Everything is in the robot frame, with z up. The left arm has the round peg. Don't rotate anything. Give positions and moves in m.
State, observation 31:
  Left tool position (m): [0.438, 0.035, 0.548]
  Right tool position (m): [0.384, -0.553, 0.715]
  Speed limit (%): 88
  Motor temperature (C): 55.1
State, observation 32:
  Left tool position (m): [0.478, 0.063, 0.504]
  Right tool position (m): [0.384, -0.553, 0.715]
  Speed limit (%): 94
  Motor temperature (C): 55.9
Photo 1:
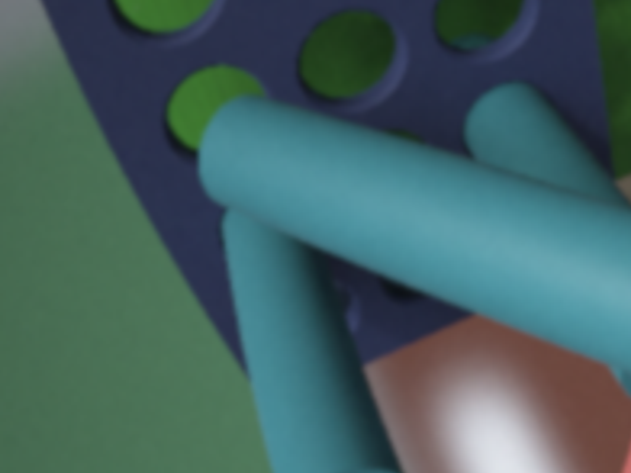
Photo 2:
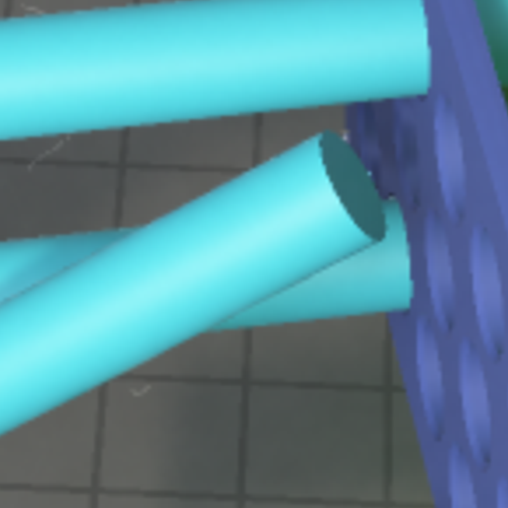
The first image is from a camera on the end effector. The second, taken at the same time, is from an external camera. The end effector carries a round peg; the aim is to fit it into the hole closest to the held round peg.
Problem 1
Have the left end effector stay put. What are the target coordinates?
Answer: [0.478, 0.063, 0.504]
